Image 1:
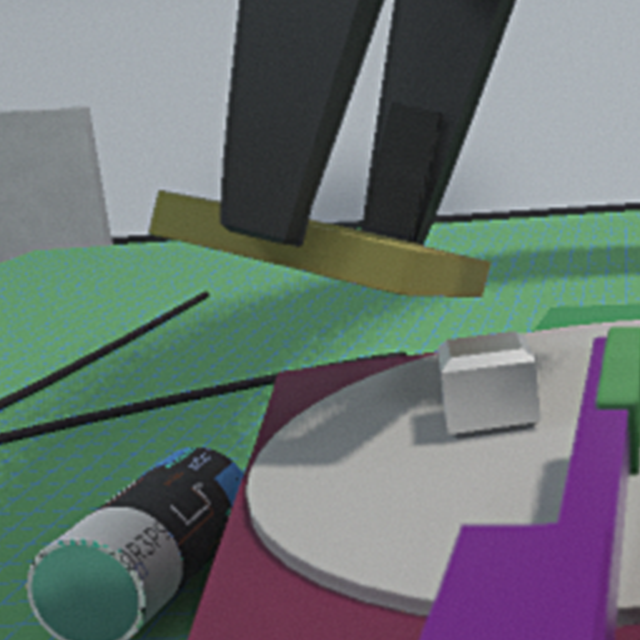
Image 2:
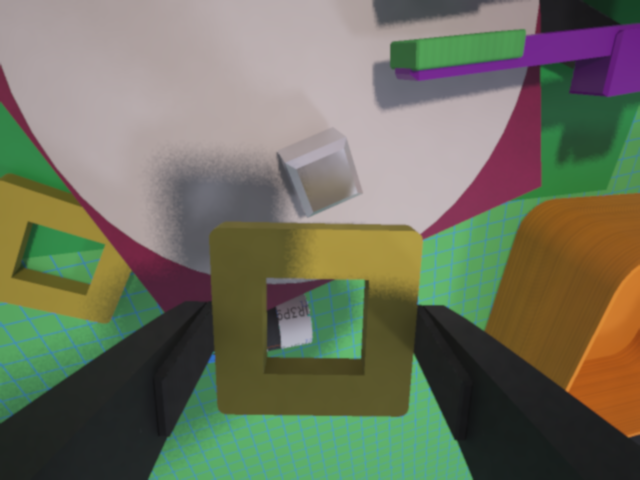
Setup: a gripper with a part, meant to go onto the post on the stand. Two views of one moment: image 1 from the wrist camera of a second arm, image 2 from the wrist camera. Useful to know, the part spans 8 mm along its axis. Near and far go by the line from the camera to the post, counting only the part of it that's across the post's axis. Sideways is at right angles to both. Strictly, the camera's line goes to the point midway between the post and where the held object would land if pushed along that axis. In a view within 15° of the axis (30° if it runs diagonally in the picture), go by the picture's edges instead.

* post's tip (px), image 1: (484, 344)
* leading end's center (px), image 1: (330, 268)
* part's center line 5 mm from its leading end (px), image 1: (336, 244)
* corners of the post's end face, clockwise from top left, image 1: (447, 339), (515, 330), (523, 348), (450, 358)
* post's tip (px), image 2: (328, 181)
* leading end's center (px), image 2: (314, 314)
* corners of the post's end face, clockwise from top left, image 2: (296, 169), (343, 148), (357, 192), (313, 212)
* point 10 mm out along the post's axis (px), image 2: (339, 194)
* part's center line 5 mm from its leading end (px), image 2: (314, 322)
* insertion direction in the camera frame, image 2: [-0.26, -0.46, 0.85]
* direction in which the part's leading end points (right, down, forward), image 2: [-0.01, -0.23, 0.97]
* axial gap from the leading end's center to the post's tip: 15 mm
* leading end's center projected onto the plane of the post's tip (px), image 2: (302, 284)
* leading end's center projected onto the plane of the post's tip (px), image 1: (339, 338)
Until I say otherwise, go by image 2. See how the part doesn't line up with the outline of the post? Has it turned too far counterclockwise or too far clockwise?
clockwise
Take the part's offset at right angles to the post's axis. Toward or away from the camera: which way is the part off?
Away from the camera
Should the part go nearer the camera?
Yes
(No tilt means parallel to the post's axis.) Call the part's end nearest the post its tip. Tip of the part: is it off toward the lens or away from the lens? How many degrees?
Away from the lens, 20.2°
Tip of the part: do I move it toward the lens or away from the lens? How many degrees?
Toward the lens, 20.2°
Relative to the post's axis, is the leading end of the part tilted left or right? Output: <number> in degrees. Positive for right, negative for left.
6.5
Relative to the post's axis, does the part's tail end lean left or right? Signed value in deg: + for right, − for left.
-6.5
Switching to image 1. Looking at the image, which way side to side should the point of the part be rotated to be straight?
Right
